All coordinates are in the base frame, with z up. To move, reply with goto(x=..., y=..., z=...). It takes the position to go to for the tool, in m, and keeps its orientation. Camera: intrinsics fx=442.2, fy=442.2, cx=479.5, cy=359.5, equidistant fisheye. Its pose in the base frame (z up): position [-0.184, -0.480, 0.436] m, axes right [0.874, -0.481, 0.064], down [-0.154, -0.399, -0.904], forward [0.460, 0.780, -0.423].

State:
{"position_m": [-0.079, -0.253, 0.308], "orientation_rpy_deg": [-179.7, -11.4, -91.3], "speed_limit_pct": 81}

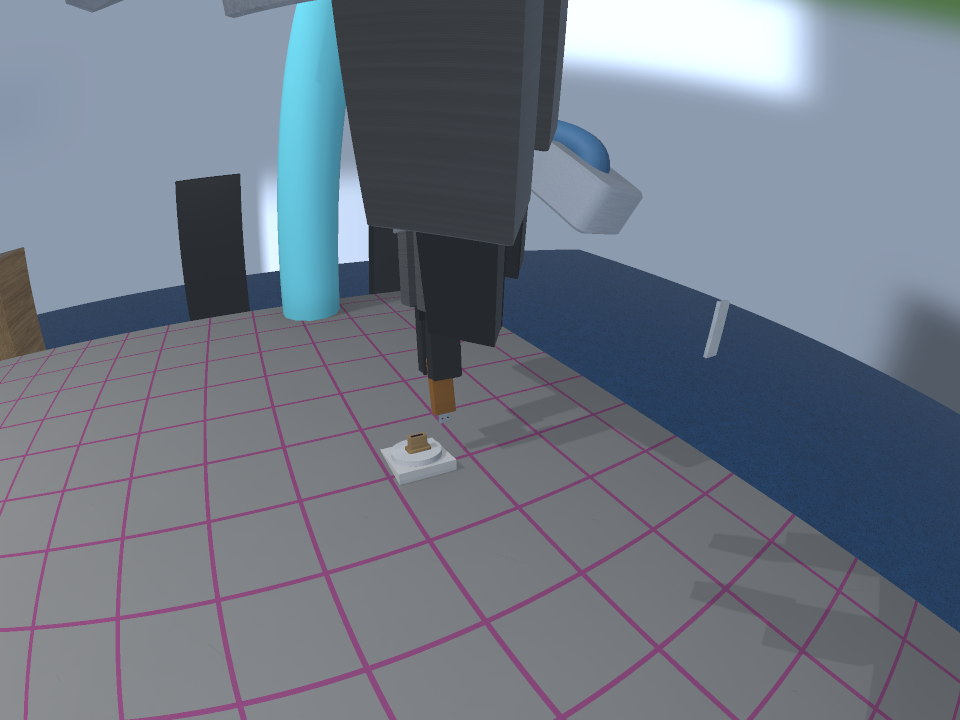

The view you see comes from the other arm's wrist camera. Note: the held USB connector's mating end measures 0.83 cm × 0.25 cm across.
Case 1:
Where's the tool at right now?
[-0.079, -0.253, 0.308]
